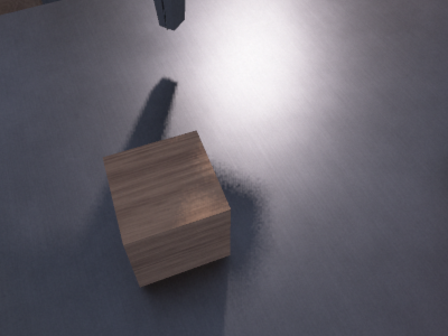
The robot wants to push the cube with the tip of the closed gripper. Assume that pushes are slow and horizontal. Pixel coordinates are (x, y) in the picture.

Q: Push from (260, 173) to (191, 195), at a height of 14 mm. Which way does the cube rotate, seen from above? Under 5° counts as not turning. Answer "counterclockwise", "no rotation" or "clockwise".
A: counterclockwise
